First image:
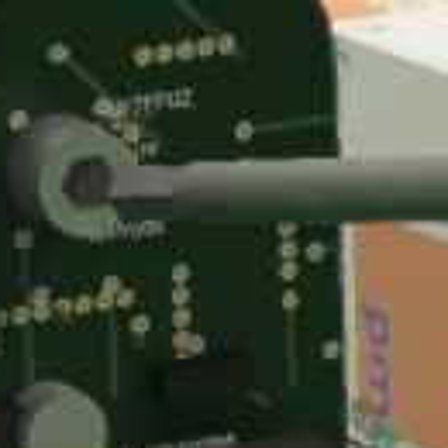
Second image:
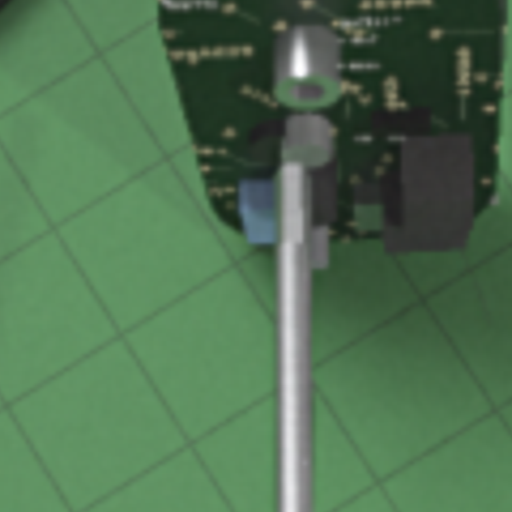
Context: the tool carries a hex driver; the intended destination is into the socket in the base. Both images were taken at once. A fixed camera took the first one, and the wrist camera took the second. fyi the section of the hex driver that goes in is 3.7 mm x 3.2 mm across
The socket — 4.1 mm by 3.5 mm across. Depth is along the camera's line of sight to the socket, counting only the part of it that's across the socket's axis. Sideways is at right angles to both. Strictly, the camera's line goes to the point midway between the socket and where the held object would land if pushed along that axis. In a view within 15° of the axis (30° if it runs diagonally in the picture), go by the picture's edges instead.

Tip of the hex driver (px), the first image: [131, 194]
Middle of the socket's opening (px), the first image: [89, 183]
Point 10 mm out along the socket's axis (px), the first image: [155, 218]
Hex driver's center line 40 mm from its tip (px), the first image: [429, 189]
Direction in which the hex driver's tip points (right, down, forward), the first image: [-0.43, 0.00, 0.90]
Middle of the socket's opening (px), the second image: [307, 91]
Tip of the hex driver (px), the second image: [292, 174]
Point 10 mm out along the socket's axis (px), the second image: [309, 181]
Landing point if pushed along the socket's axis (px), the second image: [291, 83]
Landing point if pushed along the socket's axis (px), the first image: [65, 160]
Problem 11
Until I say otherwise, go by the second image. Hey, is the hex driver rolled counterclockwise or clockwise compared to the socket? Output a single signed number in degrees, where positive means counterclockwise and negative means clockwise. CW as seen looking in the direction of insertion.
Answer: -5
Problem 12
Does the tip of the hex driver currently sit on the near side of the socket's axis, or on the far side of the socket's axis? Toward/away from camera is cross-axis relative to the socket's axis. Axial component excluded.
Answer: Near side
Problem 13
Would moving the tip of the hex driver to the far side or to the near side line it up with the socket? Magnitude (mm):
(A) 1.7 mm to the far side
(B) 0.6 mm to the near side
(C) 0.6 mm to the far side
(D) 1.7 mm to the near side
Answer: A
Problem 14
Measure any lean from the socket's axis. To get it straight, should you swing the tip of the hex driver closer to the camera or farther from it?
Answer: closer
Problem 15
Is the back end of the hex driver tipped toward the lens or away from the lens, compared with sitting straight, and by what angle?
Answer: Toward the lens, 13°
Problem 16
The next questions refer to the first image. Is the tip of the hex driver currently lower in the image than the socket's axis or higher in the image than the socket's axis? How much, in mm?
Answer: Higher, 0.6 mm
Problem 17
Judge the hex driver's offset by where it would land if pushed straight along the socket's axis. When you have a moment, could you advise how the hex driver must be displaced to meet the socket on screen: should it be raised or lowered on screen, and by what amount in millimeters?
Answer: Lowered, 0.6 mm
